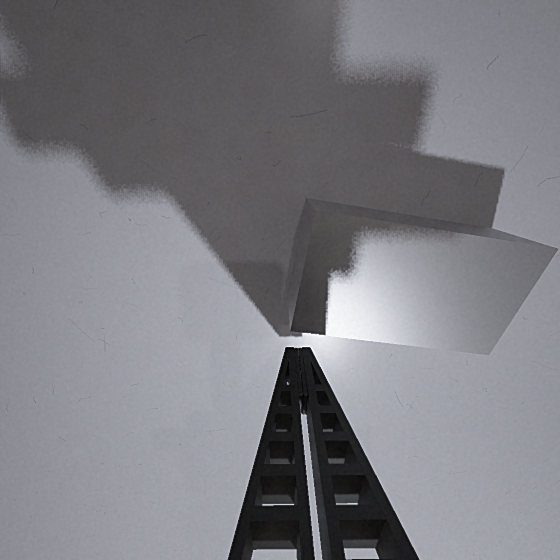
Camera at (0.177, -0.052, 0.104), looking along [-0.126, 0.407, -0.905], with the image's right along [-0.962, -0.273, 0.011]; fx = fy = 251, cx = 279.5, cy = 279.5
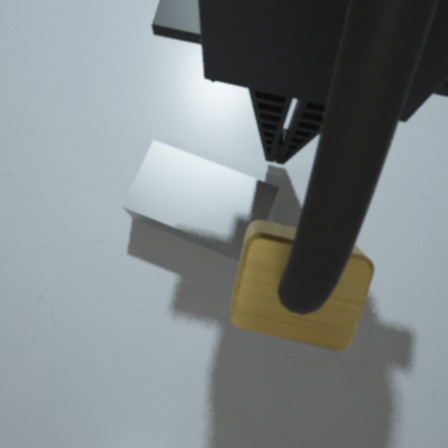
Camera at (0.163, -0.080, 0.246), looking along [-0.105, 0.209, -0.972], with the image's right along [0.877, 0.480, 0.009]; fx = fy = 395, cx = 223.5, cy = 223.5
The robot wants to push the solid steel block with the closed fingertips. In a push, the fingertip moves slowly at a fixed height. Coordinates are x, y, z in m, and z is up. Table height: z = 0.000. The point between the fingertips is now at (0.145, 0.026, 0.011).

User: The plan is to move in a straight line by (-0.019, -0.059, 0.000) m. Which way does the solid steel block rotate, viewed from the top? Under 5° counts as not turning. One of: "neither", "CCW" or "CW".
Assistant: CW

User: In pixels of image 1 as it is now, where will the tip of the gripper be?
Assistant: (388, 253)

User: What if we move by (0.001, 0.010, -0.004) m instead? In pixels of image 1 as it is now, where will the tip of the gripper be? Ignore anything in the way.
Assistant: (289, 364)

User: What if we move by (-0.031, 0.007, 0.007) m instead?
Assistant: (357, 390)
